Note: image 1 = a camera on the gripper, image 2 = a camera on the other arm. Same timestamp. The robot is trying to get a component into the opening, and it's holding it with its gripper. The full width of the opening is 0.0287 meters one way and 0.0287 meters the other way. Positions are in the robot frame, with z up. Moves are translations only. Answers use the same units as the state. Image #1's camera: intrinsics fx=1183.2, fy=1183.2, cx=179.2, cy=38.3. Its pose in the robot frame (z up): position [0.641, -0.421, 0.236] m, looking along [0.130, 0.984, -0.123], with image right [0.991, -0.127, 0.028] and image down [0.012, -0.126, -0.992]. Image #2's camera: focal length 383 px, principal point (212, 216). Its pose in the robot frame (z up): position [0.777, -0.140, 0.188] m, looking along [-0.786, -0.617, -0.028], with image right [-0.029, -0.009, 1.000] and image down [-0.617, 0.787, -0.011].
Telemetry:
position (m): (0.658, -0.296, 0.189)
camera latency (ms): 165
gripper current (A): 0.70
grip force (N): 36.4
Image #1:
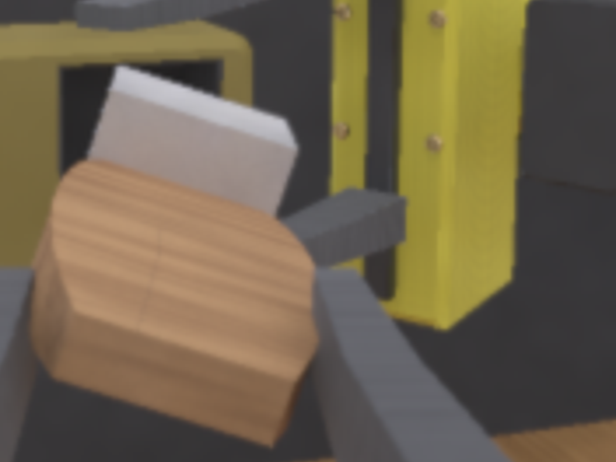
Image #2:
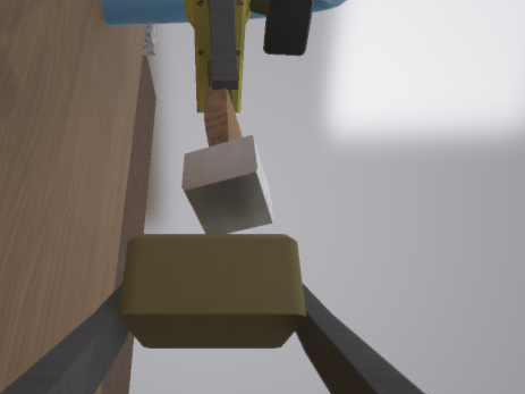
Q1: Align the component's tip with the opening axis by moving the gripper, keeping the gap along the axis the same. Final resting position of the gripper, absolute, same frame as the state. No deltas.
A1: (0.658, -0.296, 0.189)
